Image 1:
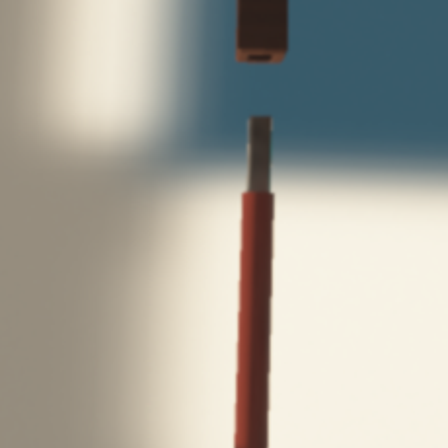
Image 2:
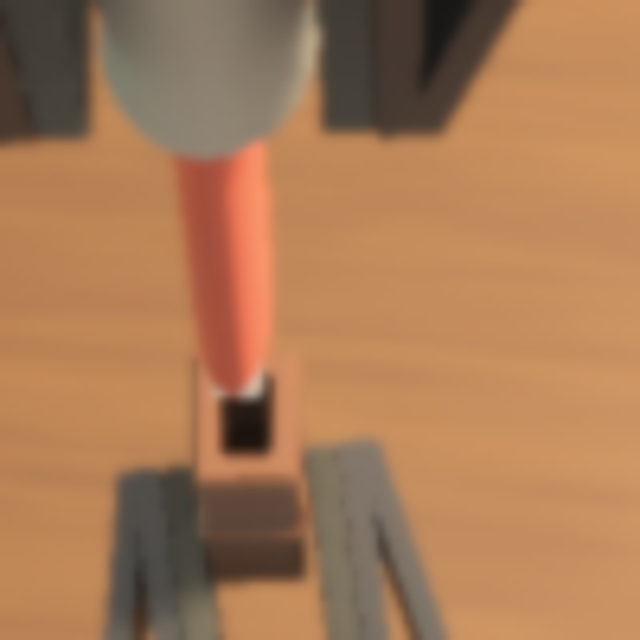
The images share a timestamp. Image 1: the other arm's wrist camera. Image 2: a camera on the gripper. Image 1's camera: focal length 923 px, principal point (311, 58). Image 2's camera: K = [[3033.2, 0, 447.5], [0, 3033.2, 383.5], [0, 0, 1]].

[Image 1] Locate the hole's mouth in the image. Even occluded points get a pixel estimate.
(260, 58)

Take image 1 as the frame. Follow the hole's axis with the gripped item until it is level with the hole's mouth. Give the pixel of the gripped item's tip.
(261, 59)

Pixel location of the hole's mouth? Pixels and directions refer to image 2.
(244, 414)

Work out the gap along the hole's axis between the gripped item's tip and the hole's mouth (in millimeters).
7

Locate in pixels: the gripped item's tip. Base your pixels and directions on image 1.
(260, 117)

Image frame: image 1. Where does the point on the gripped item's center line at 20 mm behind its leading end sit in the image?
(255, 286)

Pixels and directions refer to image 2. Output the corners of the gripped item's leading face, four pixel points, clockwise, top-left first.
(211, 317), (261, 317), (262, 397), (212, 397)

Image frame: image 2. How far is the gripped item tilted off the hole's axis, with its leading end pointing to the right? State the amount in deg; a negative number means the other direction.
-1

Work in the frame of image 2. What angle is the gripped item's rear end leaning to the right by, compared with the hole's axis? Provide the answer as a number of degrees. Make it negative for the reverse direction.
1

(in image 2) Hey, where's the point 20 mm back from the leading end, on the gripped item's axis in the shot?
(224, 221)

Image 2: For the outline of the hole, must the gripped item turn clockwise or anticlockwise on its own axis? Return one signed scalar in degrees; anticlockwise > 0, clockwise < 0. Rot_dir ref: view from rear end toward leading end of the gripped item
0

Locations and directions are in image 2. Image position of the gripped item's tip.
(237, 357)

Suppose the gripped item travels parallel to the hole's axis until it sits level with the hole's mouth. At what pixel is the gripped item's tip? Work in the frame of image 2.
(242, 398)

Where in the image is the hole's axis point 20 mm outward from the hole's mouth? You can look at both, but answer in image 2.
(229, 292)

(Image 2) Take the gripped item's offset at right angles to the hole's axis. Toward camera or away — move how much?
1 mm toward the camera.

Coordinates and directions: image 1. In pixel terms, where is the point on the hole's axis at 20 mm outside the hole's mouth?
(258, 224)
